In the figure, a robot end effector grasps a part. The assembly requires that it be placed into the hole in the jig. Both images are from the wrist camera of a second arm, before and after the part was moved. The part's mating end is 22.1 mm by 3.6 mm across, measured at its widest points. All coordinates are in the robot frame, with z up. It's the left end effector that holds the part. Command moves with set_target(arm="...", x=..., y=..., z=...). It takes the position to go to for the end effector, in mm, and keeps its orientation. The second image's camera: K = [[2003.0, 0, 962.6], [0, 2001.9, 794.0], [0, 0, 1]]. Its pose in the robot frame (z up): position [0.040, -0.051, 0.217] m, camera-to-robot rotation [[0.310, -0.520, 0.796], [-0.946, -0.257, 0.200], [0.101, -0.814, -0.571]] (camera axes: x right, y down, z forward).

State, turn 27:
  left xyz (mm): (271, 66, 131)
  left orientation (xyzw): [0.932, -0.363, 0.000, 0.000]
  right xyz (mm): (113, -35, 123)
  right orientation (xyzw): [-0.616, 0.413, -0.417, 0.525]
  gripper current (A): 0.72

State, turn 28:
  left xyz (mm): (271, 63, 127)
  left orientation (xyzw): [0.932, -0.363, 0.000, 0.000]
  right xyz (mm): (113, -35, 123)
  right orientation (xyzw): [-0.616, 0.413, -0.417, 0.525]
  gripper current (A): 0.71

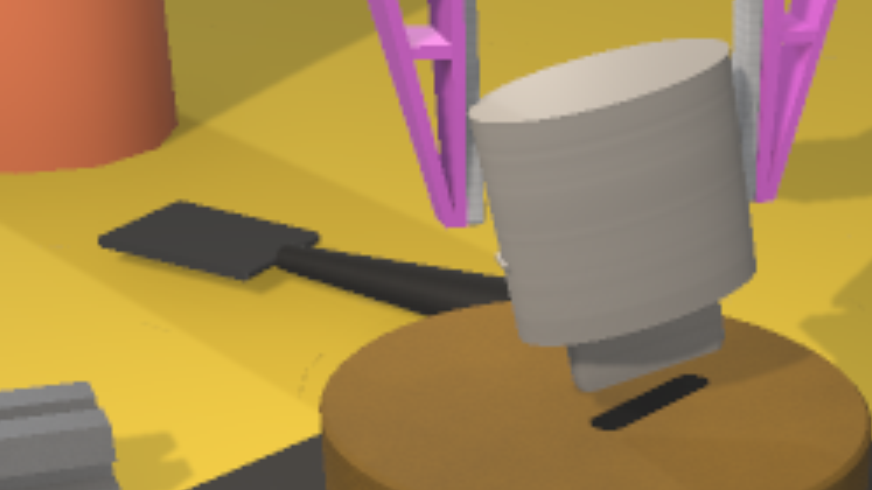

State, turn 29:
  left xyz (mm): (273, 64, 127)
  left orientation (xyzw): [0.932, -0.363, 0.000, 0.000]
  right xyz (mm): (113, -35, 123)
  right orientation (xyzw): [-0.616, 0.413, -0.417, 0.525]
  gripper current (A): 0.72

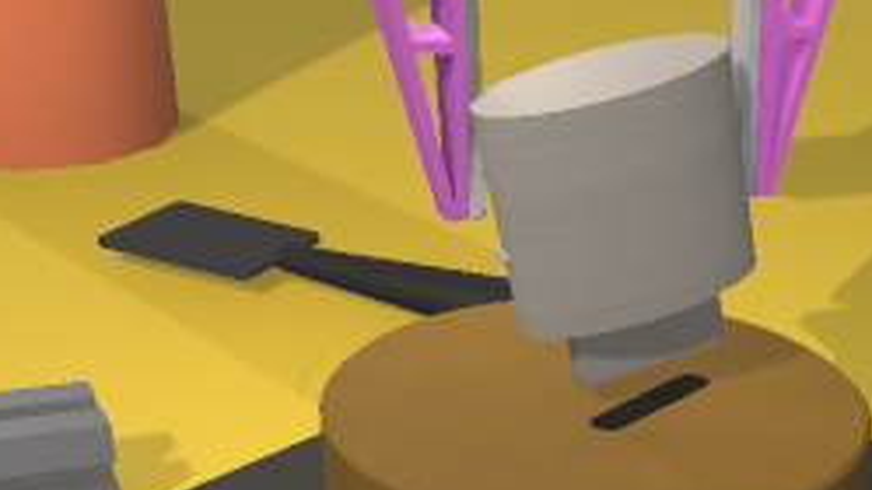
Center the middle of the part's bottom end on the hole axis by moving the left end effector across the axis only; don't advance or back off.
set_target(arm="left", x=273, y=64, z=127)

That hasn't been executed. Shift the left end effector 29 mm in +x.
set_target(arm="left", x=302, y=64, z=127)
